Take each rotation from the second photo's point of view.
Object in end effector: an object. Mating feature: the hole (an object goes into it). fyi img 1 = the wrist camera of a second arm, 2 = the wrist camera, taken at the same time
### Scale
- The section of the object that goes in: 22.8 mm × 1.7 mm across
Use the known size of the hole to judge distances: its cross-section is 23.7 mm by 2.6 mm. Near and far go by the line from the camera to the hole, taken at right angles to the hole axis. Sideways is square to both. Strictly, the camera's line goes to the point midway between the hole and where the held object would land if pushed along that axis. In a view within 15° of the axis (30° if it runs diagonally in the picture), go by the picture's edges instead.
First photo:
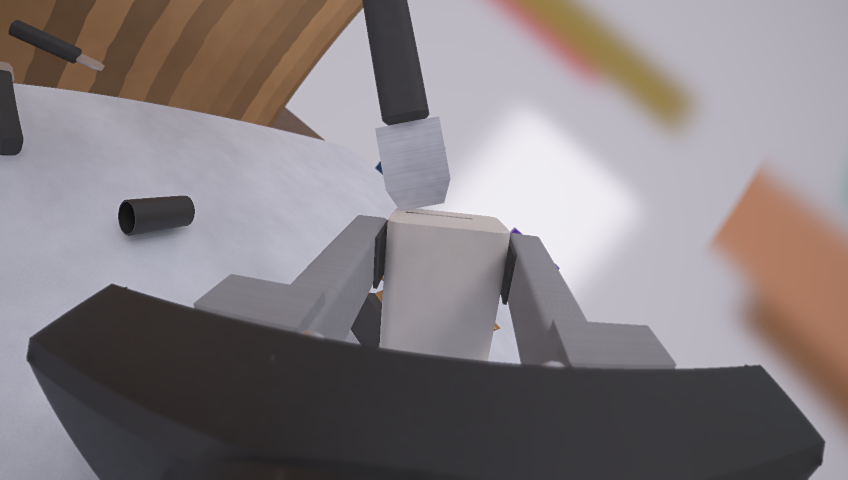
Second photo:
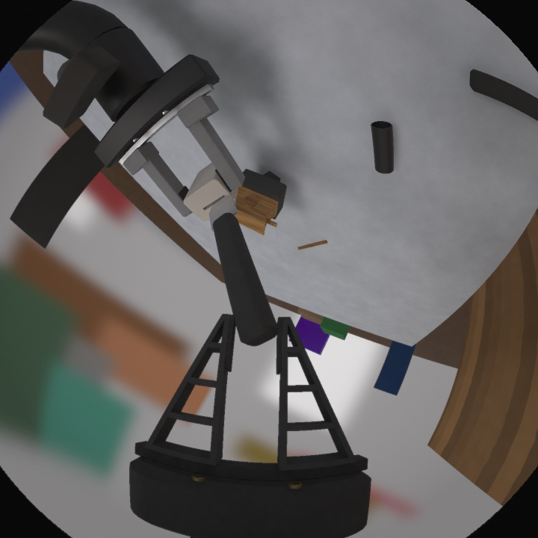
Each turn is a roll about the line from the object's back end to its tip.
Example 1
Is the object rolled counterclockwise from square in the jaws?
yes

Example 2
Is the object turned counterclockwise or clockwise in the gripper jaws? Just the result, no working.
counterclockwise
